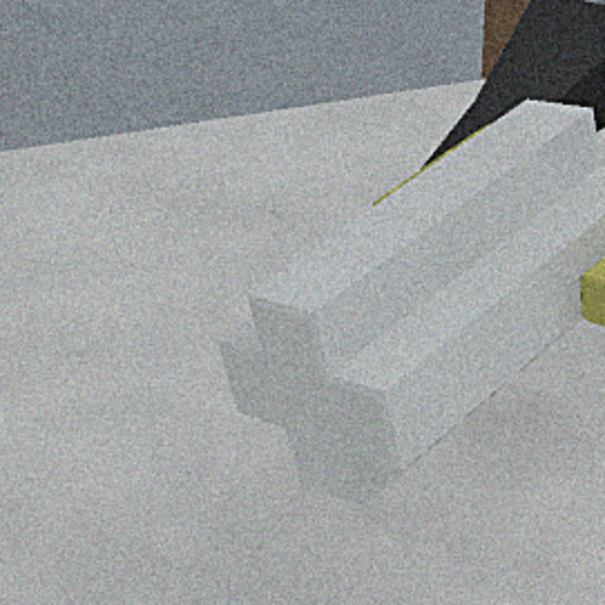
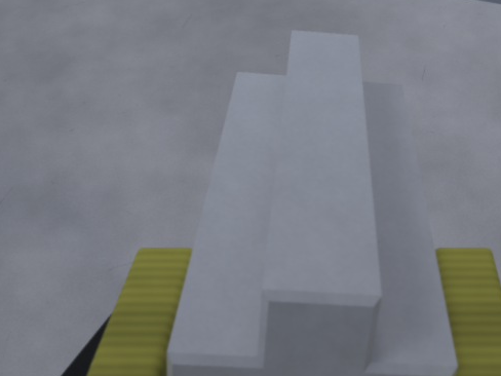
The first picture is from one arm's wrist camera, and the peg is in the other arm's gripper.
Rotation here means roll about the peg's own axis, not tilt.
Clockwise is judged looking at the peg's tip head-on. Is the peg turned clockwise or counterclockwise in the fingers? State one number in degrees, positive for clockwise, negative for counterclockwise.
-6.0
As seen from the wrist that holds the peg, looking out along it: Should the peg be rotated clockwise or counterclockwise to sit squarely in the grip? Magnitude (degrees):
counterclockwise, 6.0 degrees
